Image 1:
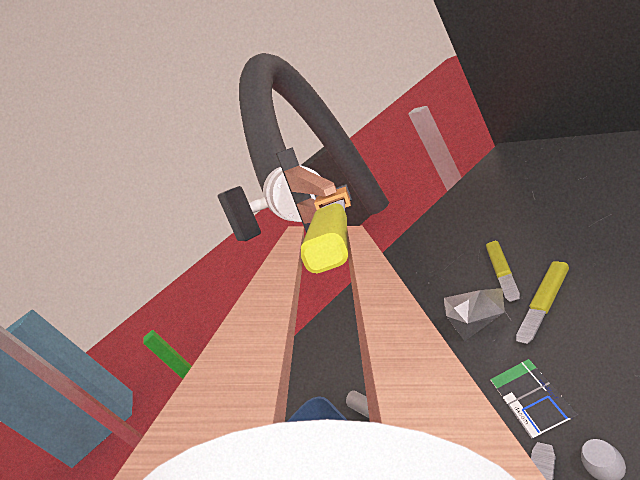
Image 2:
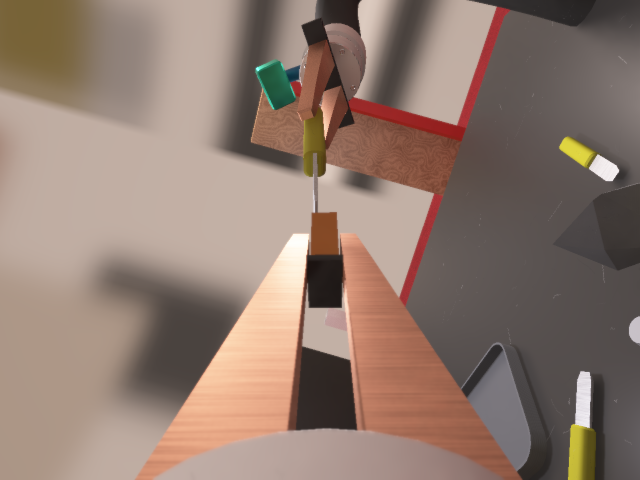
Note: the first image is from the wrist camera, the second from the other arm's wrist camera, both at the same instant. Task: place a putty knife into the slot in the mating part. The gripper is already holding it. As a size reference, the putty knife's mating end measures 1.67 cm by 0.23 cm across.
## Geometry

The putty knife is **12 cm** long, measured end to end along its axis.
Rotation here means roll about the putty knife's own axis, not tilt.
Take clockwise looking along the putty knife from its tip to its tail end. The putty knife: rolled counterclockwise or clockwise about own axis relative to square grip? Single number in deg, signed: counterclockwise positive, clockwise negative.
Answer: -21
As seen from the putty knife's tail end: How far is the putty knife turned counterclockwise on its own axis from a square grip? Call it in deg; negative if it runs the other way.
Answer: 21
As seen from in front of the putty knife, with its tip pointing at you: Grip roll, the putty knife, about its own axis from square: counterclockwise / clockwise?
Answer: clockwise
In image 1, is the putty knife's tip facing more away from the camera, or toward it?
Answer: away
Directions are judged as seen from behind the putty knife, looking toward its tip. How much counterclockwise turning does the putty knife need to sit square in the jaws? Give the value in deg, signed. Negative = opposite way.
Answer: -21
